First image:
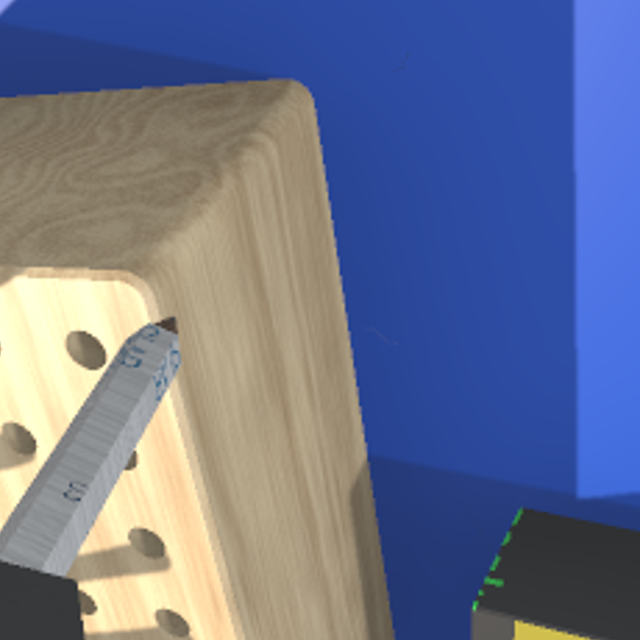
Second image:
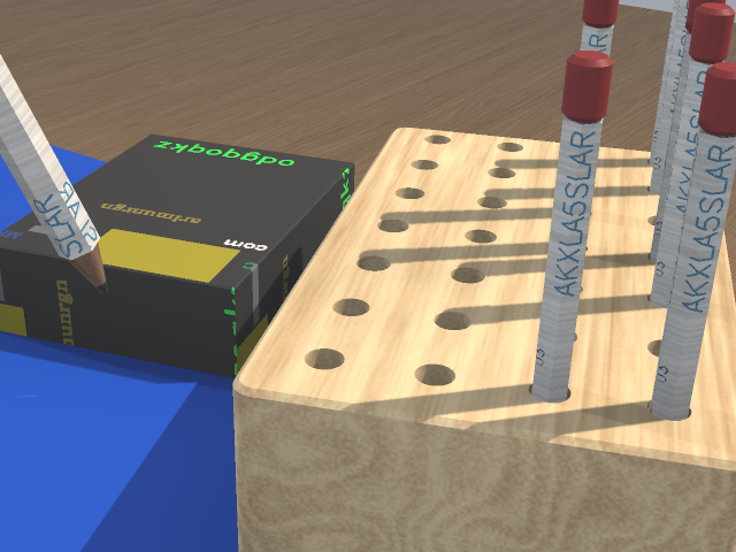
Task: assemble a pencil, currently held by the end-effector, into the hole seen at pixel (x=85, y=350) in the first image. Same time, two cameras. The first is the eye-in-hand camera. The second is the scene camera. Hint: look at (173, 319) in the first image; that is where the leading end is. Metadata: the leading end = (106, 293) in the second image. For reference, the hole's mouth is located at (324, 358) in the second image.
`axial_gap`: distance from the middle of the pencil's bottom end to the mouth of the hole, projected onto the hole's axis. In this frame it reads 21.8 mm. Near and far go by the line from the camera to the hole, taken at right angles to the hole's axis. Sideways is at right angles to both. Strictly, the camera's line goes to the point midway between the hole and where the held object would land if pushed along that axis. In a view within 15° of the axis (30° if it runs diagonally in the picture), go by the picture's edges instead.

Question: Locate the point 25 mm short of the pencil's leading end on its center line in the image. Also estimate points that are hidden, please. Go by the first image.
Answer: (123, 401)
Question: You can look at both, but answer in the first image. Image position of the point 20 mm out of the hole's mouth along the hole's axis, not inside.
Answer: (24, 424)
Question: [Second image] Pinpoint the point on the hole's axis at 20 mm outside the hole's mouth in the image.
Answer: (325, 269)
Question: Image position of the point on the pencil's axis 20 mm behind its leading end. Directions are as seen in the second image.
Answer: (54, 202)
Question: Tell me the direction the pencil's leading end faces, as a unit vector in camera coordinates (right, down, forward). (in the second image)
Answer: [0.30, 0.78, 0.56]
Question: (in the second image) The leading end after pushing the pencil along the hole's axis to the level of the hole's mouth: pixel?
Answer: (115, 397)
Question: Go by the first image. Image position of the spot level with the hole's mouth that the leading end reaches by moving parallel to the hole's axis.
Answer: (244, 228)
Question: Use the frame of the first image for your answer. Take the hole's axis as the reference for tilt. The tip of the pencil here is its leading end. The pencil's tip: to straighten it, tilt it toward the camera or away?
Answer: Toward, by 20°.
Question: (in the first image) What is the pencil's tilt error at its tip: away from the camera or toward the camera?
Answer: The tip is off by 20° away from the camera.
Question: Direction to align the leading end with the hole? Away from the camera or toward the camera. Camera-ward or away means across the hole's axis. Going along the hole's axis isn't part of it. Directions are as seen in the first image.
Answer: away
